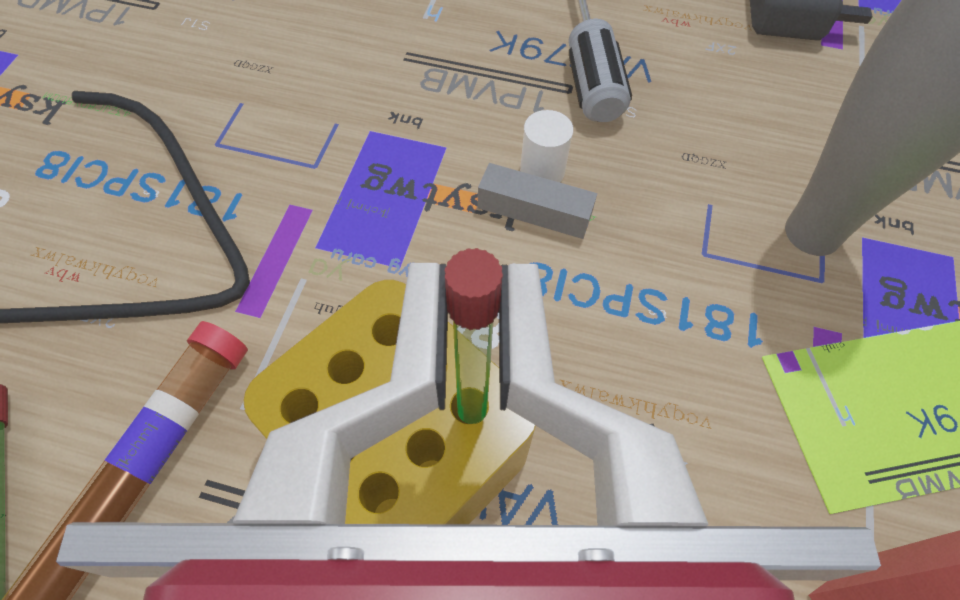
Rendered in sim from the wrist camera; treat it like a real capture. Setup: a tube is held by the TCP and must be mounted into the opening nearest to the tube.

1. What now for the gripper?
Shift the tube 1 mm left and 3 mm farther from the camera. Then push it straight in.
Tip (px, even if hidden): [472, 410]
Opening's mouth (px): [469, 405]
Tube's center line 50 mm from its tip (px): [473, 328]
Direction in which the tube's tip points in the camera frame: [-0.01, 0.48, 0.88]
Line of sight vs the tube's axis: 19°
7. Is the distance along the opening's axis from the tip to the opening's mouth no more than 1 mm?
No
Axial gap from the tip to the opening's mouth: 4 mm
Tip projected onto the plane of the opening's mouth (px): [472, 416]
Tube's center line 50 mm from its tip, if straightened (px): [473, 328]
